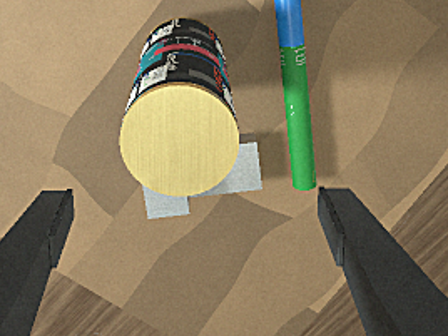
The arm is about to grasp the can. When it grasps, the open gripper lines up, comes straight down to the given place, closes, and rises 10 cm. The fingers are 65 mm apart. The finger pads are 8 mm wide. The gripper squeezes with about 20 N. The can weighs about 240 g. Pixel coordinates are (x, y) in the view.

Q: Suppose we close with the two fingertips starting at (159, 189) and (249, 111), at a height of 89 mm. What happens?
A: It slips out as the fingers close.
